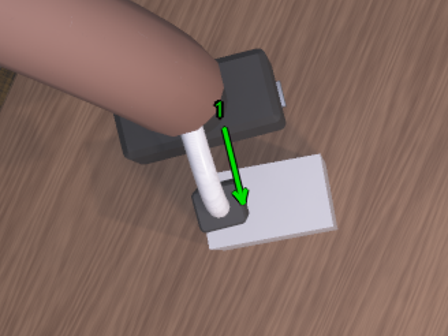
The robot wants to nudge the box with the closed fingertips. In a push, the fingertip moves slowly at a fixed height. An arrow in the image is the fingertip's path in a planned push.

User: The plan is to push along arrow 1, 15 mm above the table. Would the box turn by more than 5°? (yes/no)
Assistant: yes
